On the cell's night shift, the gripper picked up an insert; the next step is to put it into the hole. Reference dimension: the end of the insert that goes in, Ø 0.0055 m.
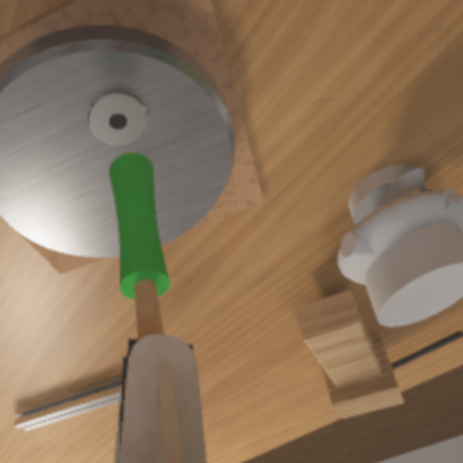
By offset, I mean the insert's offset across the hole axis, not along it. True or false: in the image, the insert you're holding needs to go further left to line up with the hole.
True

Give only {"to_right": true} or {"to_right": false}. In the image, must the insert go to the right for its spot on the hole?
{"to_right": false}
